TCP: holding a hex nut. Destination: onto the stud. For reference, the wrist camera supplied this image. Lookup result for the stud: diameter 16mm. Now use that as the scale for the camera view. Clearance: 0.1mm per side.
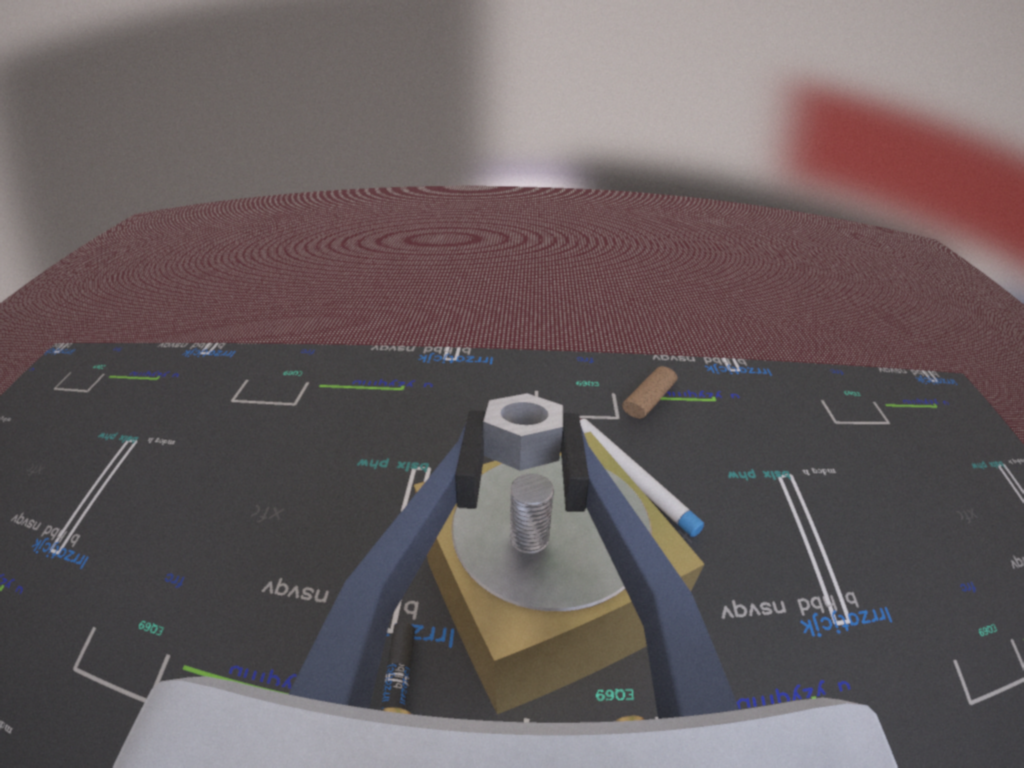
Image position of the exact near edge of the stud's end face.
(531, 502)
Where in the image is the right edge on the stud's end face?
(552, 488)
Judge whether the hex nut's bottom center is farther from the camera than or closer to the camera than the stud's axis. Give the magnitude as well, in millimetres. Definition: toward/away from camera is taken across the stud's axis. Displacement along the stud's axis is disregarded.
farther, 7 mm
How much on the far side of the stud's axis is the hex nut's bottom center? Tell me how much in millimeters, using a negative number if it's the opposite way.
7
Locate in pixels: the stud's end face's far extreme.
(532, 473)
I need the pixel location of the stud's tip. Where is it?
(532, 487)
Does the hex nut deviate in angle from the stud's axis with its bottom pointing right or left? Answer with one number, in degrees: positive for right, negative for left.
-0.7
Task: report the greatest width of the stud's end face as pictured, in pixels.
41 px
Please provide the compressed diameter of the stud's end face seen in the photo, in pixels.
29 px
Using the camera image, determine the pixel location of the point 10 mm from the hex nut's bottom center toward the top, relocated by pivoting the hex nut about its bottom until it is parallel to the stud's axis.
(523, 425)
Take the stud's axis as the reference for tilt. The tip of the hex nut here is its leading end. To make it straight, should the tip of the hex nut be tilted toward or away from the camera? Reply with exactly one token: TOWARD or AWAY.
AWAY
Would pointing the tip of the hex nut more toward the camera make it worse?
Yes
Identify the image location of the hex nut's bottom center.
(522, 447)
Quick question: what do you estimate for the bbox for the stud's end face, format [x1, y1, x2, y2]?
[511, 473, 552, 502]
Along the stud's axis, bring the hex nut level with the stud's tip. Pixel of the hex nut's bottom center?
(522, 473)
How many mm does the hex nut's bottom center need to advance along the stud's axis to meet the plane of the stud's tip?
13 mm
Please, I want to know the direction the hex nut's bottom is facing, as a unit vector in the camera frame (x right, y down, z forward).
[-0.03, 0.90, 0.43]
